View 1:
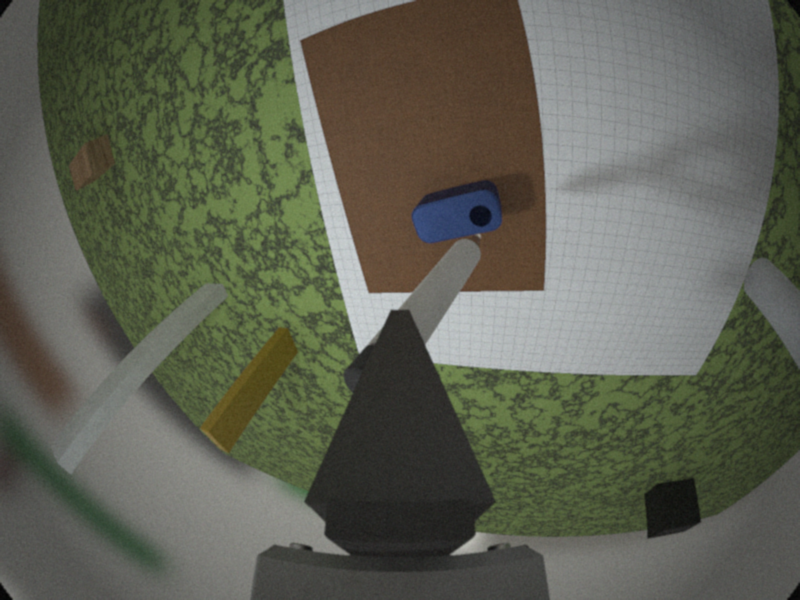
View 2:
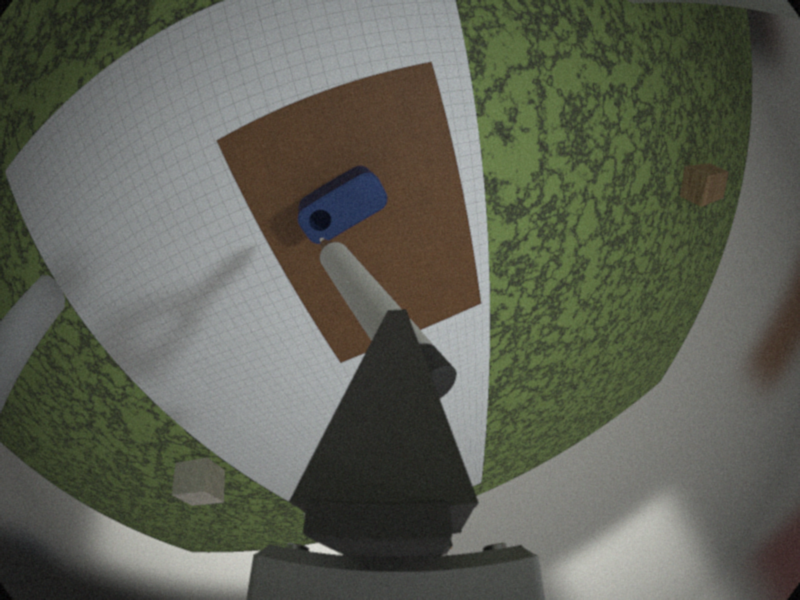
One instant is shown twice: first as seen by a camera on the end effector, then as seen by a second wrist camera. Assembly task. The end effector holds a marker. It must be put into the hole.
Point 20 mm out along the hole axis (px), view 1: (479, 224)
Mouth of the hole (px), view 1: (480, 216)
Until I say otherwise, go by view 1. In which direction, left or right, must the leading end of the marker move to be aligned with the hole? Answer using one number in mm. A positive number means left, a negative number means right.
1.0
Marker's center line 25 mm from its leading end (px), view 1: (469, 248)
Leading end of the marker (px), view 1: (479, 234)
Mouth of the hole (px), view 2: (320, 220)
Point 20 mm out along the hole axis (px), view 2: (321, 228)
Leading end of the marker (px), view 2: (321, 239)
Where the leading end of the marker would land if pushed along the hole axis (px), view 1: (481, 216)
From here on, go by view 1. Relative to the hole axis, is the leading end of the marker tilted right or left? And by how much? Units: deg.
11.7° right
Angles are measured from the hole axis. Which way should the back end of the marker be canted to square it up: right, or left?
It should be canted right.
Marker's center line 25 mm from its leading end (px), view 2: (330, 251)
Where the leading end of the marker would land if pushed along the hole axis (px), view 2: (318, 220)
